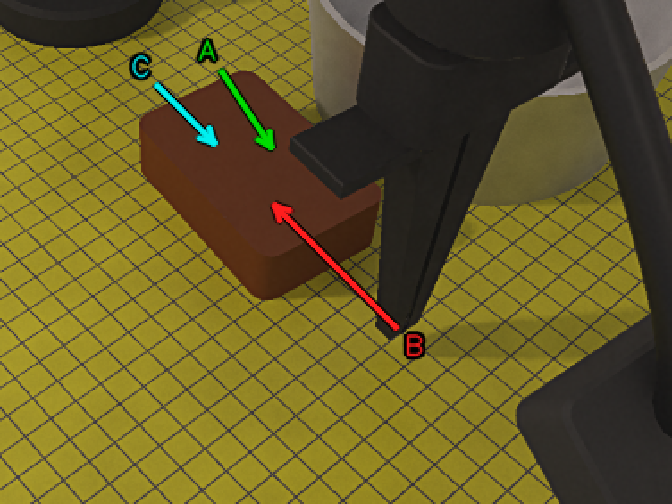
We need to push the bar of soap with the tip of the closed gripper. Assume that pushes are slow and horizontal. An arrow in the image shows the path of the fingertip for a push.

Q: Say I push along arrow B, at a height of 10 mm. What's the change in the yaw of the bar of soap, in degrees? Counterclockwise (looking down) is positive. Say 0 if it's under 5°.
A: 0
